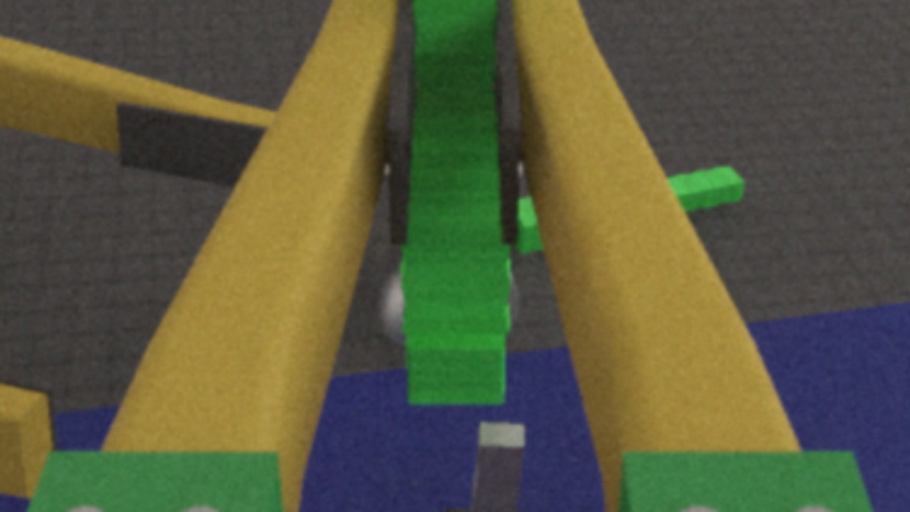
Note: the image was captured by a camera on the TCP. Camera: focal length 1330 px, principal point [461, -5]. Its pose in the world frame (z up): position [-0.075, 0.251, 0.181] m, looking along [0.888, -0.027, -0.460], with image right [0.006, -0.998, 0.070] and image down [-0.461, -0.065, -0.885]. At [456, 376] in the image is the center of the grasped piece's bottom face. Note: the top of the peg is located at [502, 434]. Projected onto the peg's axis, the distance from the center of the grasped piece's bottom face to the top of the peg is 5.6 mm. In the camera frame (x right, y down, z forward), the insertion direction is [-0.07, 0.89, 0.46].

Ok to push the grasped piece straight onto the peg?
No. Swing the grasped piece's top 4 degrees right, pivoting on its lower end. Move the grasped piece 8.0 mm right and 5.3 mm closer to the camera. Then slide it straight on.

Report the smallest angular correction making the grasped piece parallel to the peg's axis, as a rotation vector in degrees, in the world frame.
[4, 0, 0]

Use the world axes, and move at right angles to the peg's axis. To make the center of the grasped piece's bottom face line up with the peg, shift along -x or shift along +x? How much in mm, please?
-x, 5.9 mm

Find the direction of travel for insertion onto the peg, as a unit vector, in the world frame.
[0.00, 0.00, -1.00]

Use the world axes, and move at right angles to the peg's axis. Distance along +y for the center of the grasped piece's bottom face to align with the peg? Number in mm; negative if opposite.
-7.5

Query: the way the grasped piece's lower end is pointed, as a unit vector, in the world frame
[0.00, -0.07, -1.00]

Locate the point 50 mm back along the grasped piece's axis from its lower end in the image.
[455, 101]

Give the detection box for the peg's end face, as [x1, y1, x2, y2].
[480, 422, 524, 446]

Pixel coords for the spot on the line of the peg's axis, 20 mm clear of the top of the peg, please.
[513, 333]

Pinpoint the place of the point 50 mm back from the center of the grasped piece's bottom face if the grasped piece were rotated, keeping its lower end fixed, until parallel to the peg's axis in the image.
[481, 101]

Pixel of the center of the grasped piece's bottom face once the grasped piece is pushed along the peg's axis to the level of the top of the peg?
[453, 403]

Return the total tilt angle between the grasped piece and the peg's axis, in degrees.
4 degrees

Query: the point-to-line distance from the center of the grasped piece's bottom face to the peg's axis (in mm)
9.6 mm
